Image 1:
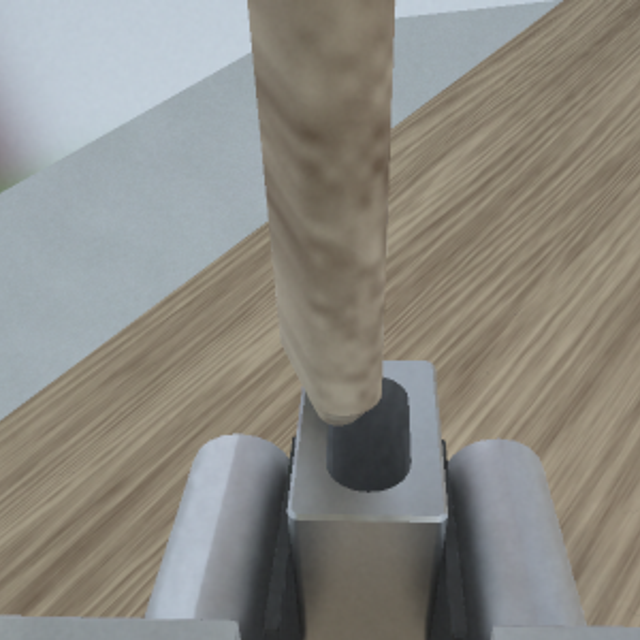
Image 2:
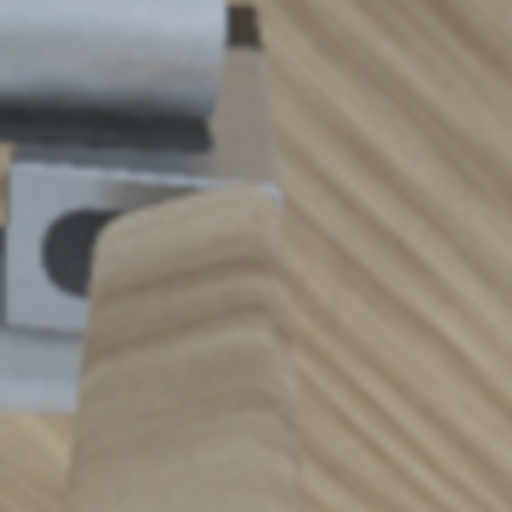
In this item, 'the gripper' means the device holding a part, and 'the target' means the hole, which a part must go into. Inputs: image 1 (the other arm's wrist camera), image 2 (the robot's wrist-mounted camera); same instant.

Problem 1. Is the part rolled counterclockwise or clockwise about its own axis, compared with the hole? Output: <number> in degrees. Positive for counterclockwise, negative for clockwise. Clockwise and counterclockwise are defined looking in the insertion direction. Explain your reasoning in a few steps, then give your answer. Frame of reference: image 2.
Across its leading end, its midline runs from (135,237) to (242,205)
Matched to the hole, that would run from (132,216) to (244,227)
So it's rolled about 22° counterclockwise
Answer: 22
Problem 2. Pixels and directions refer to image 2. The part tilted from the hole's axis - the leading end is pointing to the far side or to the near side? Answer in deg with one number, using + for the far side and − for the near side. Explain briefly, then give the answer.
If it were straight, the part would be seen about 22° from end-on
It's seen about 22° from end-on
Its back end leans 22 - 22 = 0°
Answer: 0
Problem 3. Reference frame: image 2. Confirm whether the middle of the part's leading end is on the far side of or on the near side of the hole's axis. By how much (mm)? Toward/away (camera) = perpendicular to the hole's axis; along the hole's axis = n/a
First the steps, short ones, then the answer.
Image 2: leading end at (188,221), hole at (138,259)
Image 1: leading end at (330,394), hole at (369,428)
Let g be the gap along the axis, d the offset away from image 2's camera, and s the offset to the right in image 2
s ≈ 4.2 mm
In image 2 it looks -3.2 mm out along the axis: 0.39 g + 0.92 d - 0.03 s = -3.2
In image 1 it looks 3.4 mm out along the axis: 0.74 g + 0.05 d + 0.67 s = 3.4
Solving: g = 1.0 mm, d = -3.8 mm
Answer: 3.8 mm to the near side
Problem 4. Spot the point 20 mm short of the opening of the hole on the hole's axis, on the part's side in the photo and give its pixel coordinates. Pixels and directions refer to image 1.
(372,237)
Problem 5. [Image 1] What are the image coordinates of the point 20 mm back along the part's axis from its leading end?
(323,202)
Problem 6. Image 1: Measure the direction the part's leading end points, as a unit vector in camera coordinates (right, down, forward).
[-0.01, 0.67, 0.74]
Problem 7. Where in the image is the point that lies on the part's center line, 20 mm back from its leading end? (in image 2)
(186,325)
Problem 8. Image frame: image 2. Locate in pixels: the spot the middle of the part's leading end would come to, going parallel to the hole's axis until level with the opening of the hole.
(188,217)
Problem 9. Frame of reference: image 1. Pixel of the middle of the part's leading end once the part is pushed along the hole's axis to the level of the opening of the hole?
(330,402)
